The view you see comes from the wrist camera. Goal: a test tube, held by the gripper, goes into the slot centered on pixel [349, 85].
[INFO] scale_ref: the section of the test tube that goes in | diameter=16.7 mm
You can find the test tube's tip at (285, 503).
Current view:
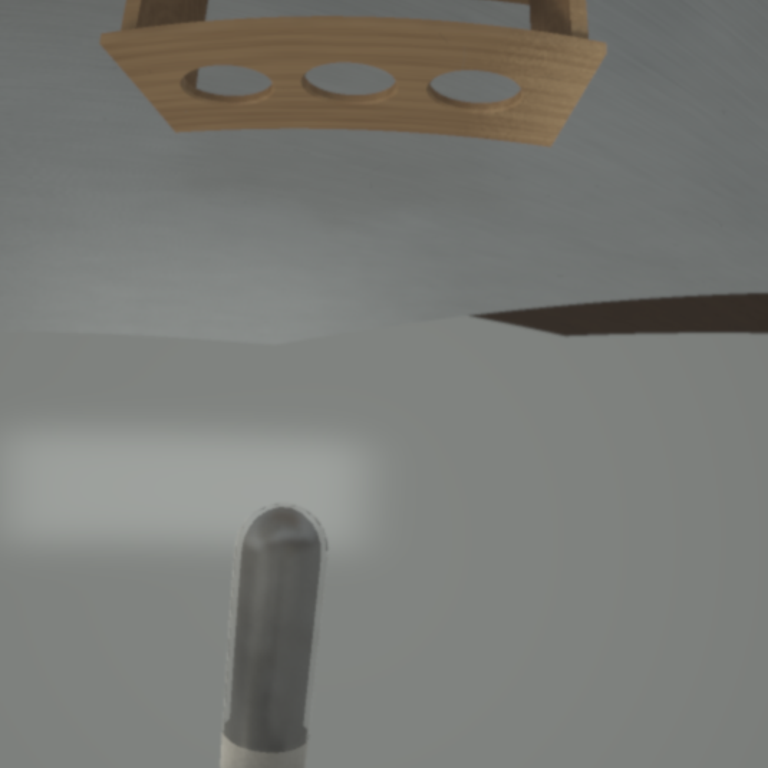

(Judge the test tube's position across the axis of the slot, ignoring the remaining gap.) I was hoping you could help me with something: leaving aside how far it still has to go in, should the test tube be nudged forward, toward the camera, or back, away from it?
back

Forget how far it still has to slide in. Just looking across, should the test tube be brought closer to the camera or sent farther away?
farther away

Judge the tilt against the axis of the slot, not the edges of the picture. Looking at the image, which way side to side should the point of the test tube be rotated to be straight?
Left

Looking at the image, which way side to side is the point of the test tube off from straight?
Right

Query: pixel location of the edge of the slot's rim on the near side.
(352, 64)

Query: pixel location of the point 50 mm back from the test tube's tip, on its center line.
(263, 756)

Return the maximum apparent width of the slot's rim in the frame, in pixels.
92 px

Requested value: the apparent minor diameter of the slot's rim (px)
40 px

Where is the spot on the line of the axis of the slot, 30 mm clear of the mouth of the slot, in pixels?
(340, 225)

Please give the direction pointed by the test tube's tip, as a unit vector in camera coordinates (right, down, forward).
[0.10, -0.98, -0.19]

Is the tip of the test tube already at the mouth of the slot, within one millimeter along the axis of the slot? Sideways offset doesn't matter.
No

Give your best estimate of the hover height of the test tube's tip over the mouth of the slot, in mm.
82 mm

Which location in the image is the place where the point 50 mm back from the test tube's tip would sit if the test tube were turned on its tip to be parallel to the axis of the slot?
(273, 757)

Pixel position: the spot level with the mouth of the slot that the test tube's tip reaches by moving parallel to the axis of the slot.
(315, 67)

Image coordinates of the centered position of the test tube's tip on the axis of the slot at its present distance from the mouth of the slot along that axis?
(322, 500)
